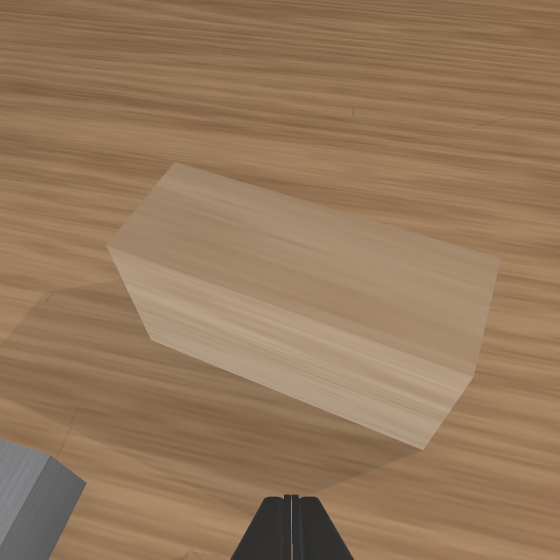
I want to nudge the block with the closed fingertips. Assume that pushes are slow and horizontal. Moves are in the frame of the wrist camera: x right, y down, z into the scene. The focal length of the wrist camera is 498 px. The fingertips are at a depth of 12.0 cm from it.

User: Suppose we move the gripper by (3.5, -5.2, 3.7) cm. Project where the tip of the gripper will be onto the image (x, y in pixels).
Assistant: (398, 292)

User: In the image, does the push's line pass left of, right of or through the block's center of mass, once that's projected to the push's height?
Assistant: Right of it

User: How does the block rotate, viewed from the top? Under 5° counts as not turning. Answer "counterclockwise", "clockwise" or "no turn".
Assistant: counterclockwise

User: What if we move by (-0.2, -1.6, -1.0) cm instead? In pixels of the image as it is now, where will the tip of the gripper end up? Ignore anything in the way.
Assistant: (282, 463)

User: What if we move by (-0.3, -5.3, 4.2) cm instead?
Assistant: (280, 291)
